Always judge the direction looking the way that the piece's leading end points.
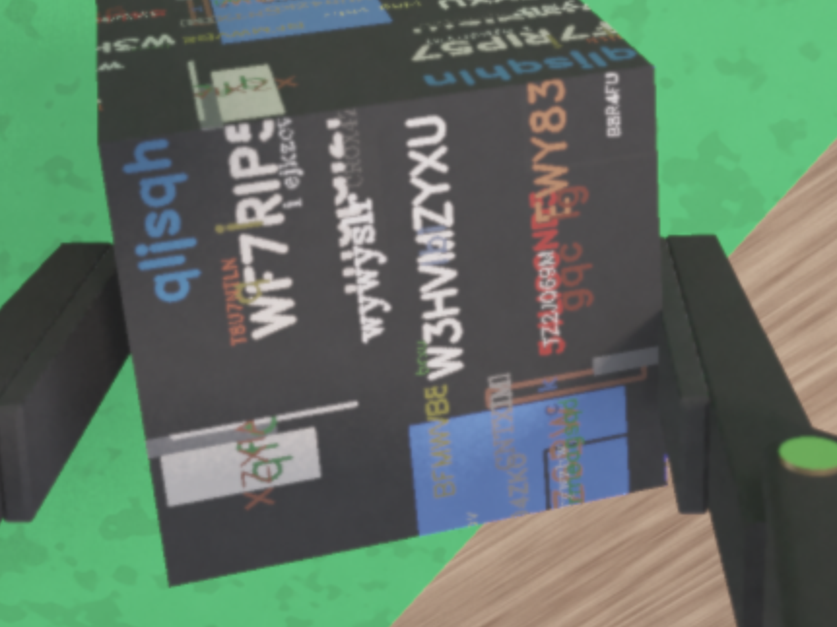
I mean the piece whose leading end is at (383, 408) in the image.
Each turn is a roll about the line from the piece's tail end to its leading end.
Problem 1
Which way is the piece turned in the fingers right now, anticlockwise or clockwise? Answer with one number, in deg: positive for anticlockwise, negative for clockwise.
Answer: 14

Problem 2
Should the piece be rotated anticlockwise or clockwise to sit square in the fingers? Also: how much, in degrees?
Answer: 14° clockwise

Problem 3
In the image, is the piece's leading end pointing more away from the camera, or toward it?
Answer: away
